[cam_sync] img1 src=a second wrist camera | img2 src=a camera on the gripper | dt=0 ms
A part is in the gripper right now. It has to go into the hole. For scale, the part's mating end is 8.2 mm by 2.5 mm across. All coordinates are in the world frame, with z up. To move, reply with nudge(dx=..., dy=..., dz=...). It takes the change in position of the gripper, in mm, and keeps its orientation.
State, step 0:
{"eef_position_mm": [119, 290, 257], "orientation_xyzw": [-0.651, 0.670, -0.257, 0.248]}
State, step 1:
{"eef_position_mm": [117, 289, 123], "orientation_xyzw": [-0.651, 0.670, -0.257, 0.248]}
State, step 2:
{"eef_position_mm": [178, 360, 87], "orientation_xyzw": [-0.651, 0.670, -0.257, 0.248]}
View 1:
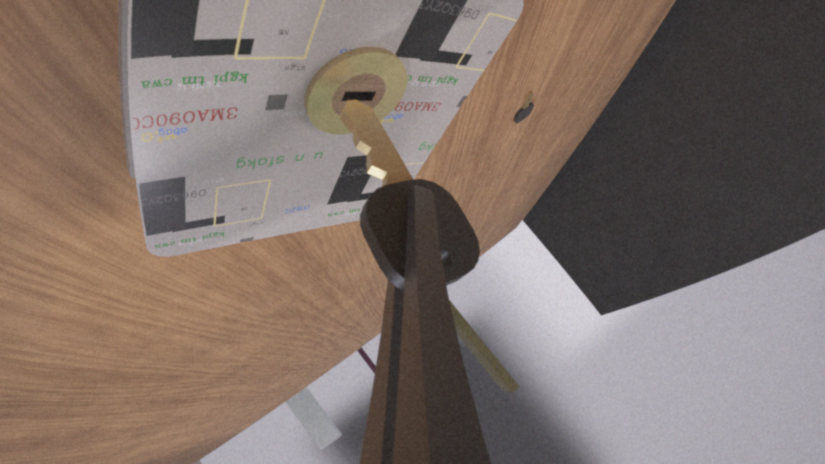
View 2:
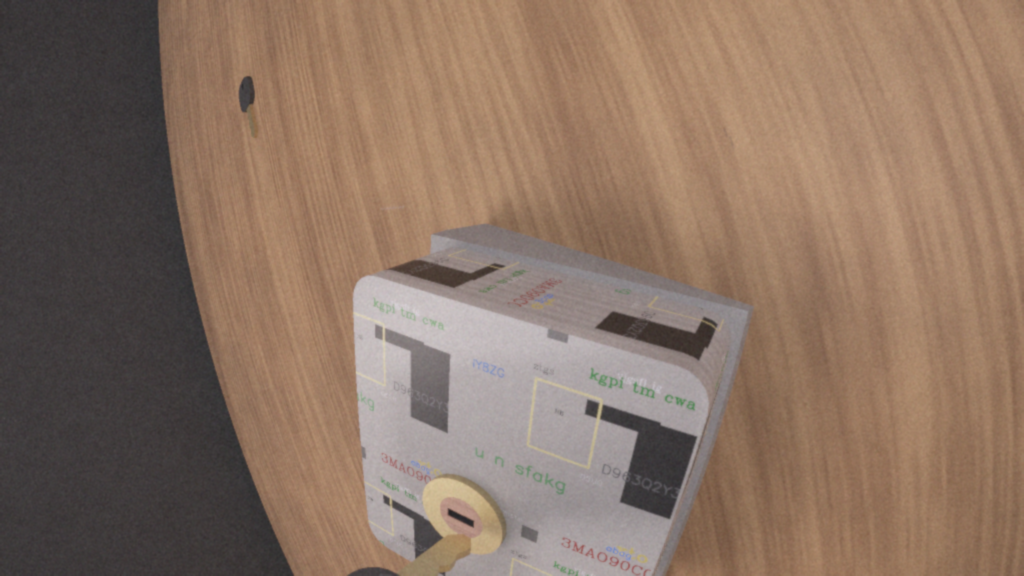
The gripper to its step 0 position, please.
nudge(dx=-59, dy=-70, dz=170)

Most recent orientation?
[-0.651, 0.670, -0.257, 0.248]
